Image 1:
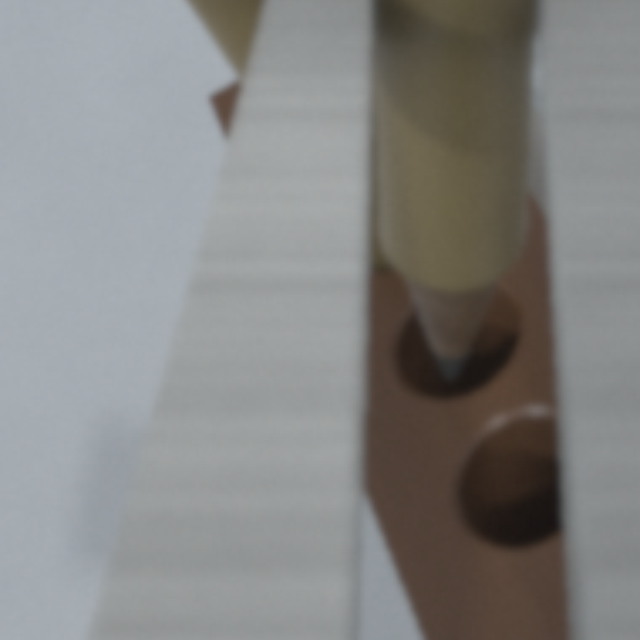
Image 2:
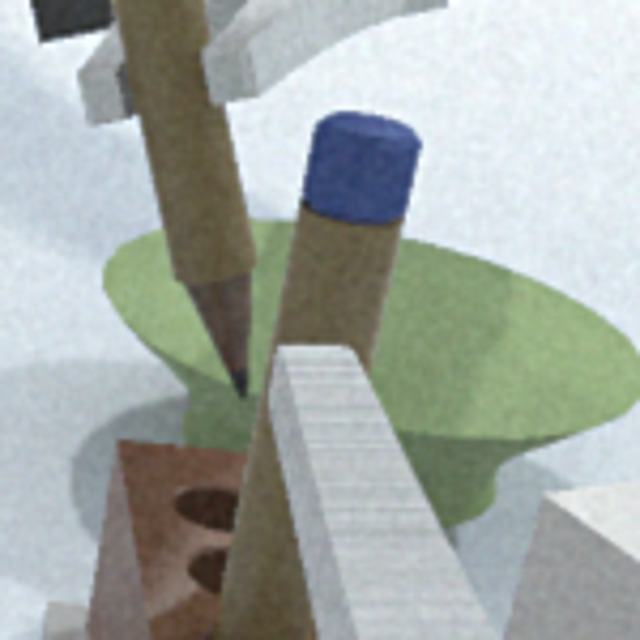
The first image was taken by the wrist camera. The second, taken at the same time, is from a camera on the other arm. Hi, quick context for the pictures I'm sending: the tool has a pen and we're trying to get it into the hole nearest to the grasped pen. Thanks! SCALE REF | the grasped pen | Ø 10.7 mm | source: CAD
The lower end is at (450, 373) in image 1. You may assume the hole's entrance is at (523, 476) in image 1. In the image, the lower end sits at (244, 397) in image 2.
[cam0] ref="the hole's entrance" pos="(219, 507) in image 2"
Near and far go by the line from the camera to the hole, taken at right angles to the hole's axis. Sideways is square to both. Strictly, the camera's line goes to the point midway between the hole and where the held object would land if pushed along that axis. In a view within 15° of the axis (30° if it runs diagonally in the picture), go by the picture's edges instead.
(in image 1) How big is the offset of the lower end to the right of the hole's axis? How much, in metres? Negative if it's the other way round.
-0.0003

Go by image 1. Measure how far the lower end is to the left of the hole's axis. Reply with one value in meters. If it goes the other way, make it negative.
+0.0003

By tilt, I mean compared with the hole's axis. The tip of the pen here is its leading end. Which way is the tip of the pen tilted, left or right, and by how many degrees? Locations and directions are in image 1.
Left, 20 degrees

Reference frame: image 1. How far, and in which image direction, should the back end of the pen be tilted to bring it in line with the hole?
20° to the left
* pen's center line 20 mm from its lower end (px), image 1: (453, 208)
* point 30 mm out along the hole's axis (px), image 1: (389, 274)
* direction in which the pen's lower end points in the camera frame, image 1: [0.00, 0.77, 0.64]
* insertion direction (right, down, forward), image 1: [0.36, 0.70, 0.62]
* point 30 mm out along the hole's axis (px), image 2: (260, 298)
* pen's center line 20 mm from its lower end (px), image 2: (212, 251)
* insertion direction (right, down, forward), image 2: [-0.10, 0.92, 0.38]
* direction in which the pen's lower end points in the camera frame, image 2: [0.25, 0.93, 0.26]
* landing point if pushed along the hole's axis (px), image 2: (222, 508)
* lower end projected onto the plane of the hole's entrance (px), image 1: (519, 477)
